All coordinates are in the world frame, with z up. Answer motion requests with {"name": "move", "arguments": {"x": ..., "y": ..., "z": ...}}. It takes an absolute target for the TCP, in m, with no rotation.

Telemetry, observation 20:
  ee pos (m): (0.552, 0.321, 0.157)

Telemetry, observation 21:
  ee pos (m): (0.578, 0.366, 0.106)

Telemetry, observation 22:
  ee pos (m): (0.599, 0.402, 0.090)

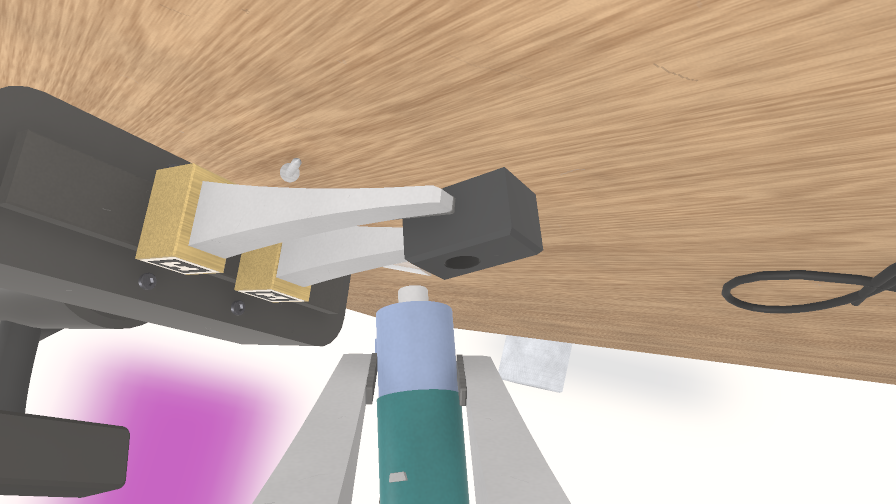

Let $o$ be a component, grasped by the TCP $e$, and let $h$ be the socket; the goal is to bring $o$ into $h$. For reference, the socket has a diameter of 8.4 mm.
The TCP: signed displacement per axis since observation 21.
(0.021, 0.036, -0.016)
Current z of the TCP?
0.090 m
